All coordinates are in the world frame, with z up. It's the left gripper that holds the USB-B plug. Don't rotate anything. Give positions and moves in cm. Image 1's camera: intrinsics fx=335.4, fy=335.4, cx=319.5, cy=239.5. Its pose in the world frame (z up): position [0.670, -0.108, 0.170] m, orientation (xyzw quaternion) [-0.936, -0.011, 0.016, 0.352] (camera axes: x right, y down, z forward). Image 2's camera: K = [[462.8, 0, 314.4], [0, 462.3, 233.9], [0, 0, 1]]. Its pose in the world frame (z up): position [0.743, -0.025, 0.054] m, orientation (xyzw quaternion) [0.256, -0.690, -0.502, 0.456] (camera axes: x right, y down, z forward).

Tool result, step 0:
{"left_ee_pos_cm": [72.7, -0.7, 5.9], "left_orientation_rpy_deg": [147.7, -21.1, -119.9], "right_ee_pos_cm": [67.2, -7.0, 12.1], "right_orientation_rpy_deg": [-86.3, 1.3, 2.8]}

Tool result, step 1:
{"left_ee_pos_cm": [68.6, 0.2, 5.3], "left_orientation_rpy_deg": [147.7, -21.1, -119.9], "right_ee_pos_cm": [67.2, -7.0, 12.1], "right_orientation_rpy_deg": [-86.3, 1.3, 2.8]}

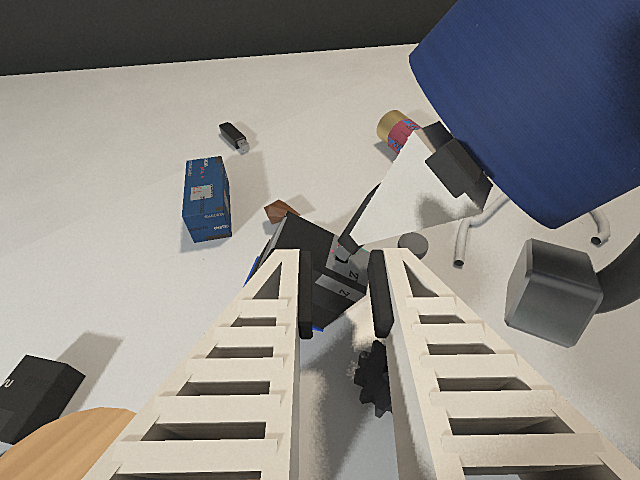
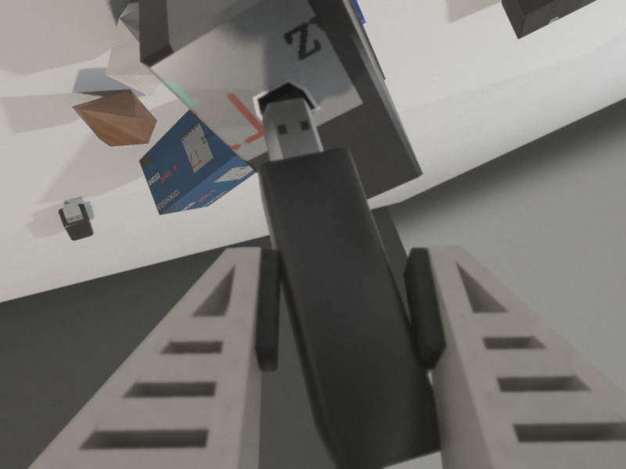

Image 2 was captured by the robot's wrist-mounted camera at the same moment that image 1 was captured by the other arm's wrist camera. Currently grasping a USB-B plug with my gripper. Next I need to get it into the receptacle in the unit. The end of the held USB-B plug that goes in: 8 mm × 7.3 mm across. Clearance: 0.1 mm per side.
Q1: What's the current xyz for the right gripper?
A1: [67.2, -7.0, 12.1]

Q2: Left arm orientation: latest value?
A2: [147.7, -21.1, -119.9]

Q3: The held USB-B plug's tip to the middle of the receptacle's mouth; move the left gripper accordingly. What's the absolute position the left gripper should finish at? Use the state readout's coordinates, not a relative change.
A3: [68.6, 0.2, 5.1]

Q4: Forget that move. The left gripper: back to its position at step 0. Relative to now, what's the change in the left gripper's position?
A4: [4.1, -0.9, 0.6]
